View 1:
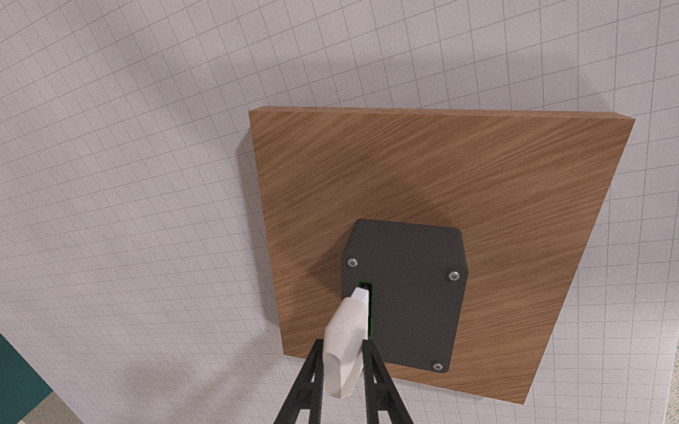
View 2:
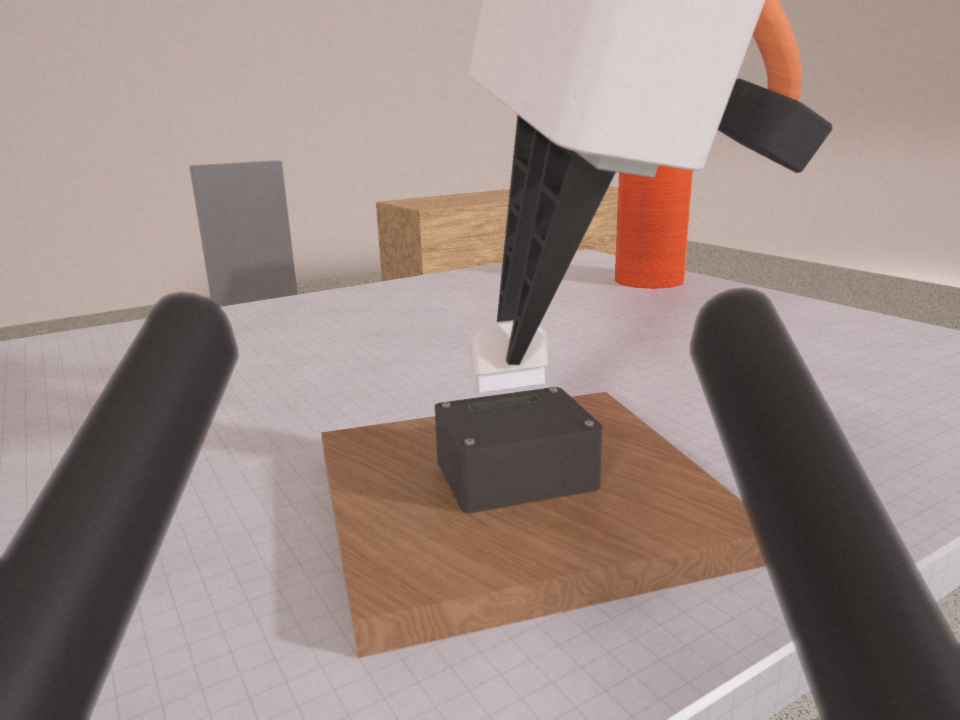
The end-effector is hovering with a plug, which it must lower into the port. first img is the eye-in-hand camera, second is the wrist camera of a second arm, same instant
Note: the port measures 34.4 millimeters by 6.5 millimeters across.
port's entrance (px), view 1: [364, 310]
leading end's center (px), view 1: [361, 317]
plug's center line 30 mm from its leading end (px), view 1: [334, 371]
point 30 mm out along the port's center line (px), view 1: [351, 363]
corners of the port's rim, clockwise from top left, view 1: [358, 281], [372, 283], [370, 337], [357, 334]
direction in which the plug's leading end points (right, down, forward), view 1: [0.40, -0.42, 0.81]
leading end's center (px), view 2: [511, 387]
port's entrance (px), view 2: [504, 402]
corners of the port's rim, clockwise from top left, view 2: [468, 405], [535, 395], [539, 400], [472, 410]
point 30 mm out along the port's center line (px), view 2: [503, 345]
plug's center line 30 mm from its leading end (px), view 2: [506, 326]
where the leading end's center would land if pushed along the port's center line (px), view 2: [511, 402]
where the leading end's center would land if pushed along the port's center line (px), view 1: [364, 305]
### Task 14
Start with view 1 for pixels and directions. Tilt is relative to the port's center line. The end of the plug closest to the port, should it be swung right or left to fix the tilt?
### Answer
It should be swung left.
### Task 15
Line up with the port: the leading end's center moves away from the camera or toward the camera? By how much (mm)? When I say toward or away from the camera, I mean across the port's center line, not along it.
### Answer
away, 3.5 mm
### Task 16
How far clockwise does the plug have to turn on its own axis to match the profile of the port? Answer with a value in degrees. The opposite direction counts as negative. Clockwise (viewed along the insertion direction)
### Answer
0
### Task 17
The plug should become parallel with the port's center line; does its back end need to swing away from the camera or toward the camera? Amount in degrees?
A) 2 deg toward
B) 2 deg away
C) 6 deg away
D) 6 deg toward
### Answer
A
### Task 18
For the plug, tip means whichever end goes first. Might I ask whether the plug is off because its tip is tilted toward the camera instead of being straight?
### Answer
Yes
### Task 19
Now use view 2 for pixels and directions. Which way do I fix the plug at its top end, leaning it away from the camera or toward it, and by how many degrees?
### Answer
Toward the camera, 9°
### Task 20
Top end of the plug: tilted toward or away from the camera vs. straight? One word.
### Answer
away
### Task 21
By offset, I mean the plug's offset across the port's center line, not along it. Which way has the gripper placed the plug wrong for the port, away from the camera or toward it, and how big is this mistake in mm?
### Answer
Away from the camera, 1.0 mm.
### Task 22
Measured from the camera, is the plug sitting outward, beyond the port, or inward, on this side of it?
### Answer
Outward
